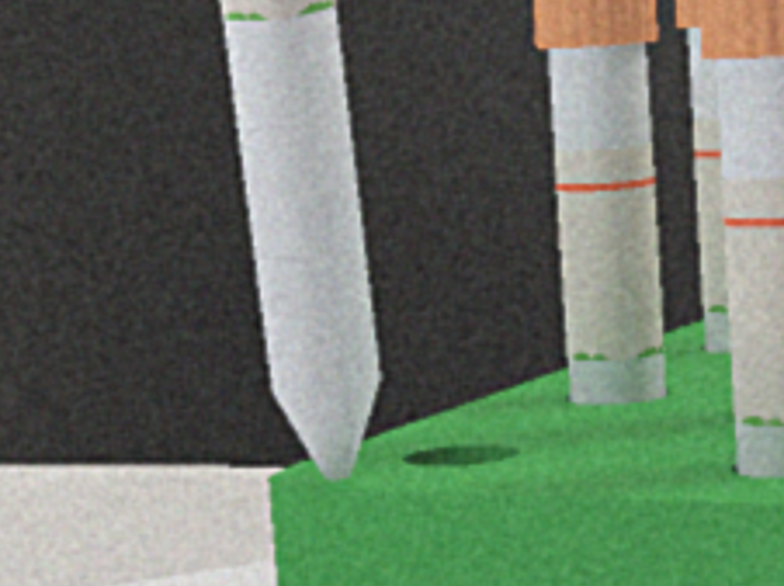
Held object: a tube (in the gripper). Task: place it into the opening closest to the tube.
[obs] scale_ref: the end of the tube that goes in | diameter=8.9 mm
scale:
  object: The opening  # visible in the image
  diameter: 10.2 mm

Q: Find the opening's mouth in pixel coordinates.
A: (460, 455)
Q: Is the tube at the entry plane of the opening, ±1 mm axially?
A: yes
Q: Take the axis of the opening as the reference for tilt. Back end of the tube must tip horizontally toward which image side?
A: Right
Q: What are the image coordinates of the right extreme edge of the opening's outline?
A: (519, 451)
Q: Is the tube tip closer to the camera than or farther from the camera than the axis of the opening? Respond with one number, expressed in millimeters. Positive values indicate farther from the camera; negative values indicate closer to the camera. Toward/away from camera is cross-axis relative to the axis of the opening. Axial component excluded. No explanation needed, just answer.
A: -7
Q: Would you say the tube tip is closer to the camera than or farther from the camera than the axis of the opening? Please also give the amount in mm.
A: 7 mm closer
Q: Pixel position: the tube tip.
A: (337, 475)
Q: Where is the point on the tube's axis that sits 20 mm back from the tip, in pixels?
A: (308, 244)
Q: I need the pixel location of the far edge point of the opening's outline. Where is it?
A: (458, 445)
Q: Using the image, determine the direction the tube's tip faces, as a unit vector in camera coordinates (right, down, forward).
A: [0.12, 0.95, 0.30]
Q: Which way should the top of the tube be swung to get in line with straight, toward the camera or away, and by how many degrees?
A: Away from the camera, 8°
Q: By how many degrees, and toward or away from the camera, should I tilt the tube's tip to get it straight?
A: 8 degrees, toward the camera.
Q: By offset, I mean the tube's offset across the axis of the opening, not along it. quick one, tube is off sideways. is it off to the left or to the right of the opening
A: to the left
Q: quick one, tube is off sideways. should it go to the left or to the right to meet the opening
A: to the right
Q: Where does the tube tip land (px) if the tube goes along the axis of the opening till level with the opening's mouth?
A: (338, 479)
